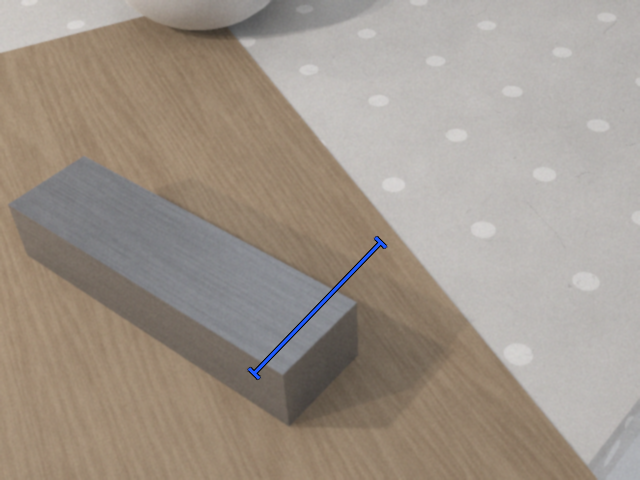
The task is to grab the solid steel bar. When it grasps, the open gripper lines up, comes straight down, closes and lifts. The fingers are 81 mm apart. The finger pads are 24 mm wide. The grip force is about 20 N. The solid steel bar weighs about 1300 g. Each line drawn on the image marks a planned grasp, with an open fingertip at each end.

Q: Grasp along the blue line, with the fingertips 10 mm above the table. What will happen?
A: A finger hits the solid steel bar on the way in.
